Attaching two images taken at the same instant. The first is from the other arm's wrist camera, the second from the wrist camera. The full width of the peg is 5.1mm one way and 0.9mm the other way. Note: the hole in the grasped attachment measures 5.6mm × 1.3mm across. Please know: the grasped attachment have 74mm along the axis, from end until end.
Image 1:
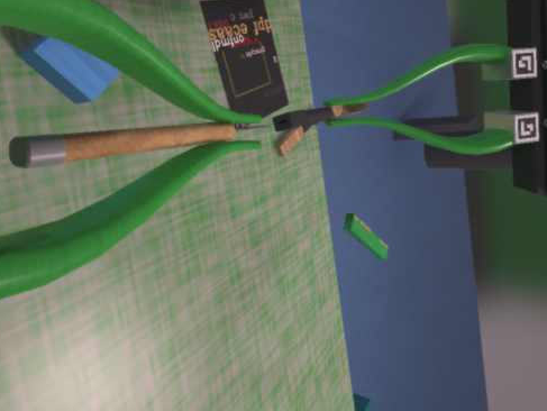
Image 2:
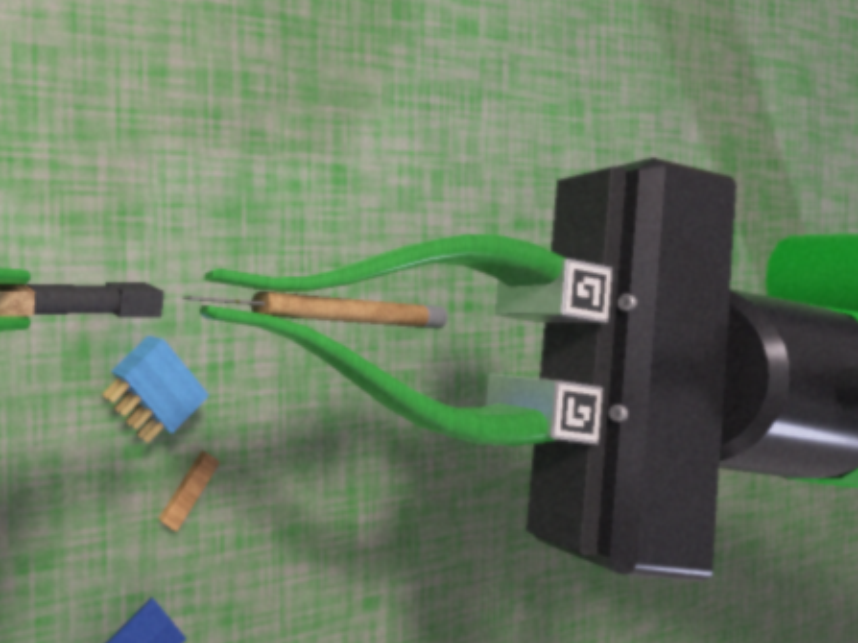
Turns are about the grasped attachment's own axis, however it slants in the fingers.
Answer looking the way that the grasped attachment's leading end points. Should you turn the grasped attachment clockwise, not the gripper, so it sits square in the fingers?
No
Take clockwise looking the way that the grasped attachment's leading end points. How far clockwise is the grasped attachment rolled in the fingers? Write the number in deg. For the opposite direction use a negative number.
13
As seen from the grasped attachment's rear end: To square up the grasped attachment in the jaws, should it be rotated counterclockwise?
Yes
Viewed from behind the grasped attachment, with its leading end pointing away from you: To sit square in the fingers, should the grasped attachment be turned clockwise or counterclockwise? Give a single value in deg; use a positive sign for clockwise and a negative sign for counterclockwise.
-13
